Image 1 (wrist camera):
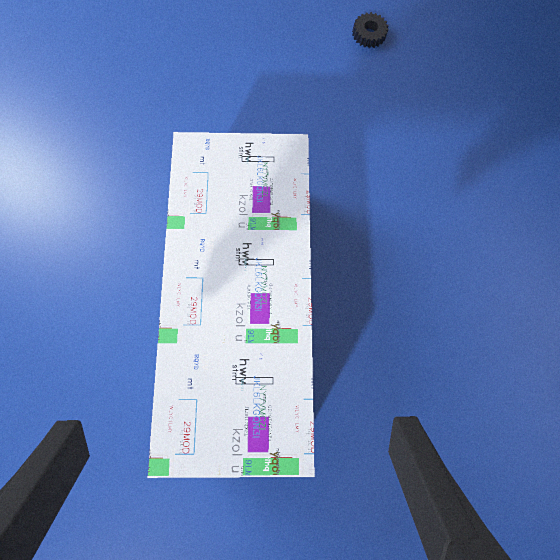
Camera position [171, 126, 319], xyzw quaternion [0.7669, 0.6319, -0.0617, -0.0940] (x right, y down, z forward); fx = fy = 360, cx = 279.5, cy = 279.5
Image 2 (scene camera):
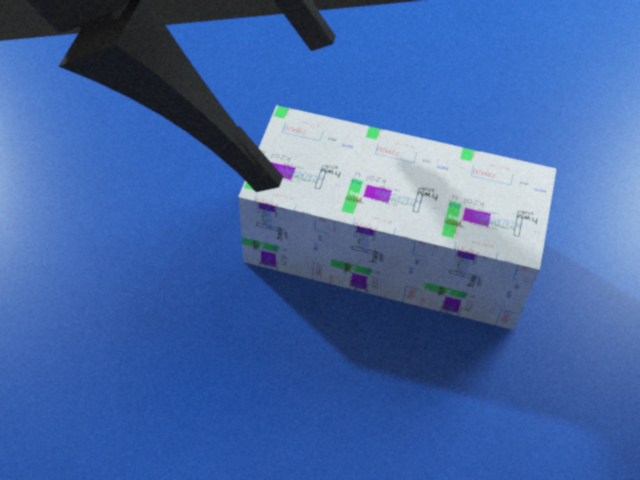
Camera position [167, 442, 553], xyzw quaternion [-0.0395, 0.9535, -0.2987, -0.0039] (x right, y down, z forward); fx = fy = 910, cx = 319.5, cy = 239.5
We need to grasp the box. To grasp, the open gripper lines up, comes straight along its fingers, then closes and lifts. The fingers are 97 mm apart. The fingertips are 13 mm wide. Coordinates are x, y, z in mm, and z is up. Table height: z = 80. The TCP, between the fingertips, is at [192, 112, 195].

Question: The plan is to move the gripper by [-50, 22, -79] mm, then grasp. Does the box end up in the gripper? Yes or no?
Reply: No
